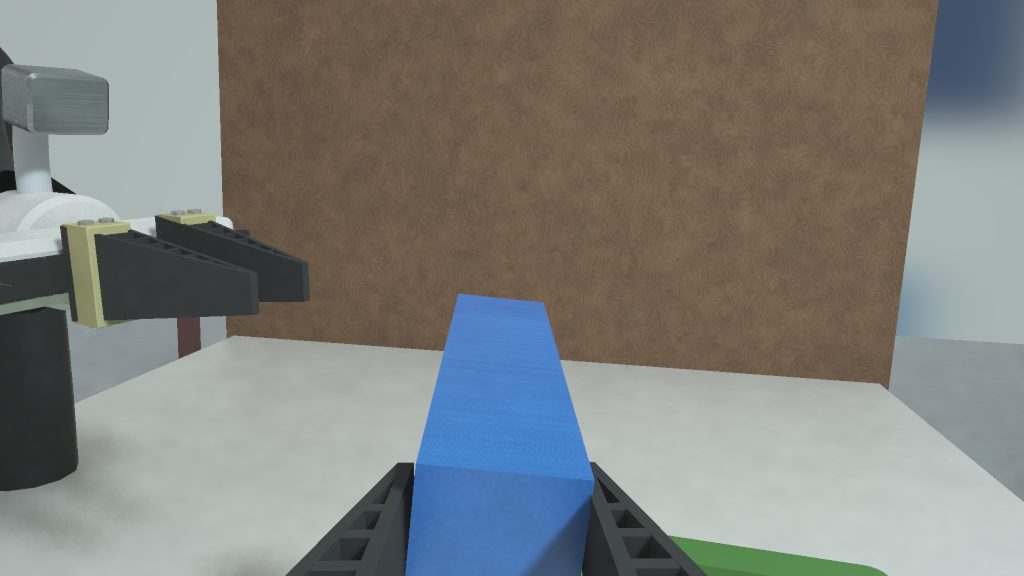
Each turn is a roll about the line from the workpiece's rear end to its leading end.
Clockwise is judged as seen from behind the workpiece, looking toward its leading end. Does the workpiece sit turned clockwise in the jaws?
Yes
